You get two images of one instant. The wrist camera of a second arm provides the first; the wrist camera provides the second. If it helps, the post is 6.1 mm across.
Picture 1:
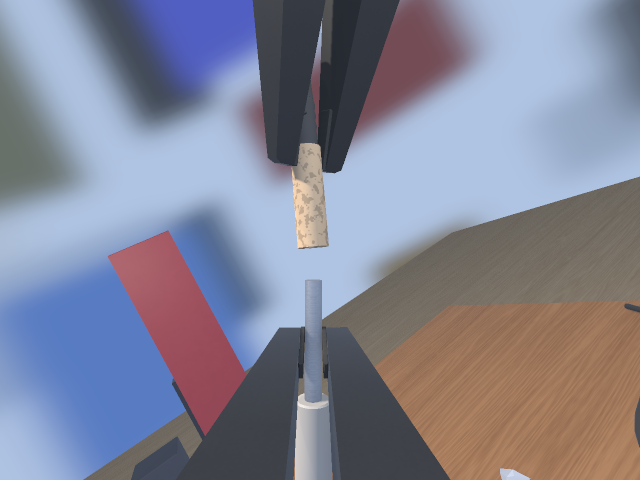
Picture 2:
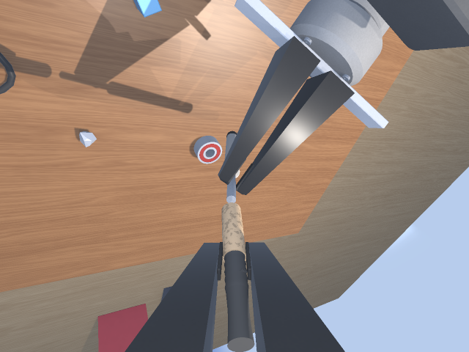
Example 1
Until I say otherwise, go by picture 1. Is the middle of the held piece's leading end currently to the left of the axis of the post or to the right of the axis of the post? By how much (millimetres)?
0.0 mm
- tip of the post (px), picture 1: [313, 280]
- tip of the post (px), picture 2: [231, 199]
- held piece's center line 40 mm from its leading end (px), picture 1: [304, 137]
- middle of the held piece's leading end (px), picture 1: [313, 247]
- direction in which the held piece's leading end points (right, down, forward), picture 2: [-0.06, -0.49, 0.87]
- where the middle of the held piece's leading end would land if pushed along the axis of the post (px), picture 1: [313, 280]
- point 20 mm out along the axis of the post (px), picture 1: [313, 224]
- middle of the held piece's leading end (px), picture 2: [231, 209]
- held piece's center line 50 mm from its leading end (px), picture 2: [236, 284]
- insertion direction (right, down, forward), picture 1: [0.00, 1.00, -0.03]
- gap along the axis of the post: 11.6 mm
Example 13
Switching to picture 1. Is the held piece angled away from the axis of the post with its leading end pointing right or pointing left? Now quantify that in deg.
right, 5°
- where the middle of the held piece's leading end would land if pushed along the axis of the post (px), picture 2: [231, 199]
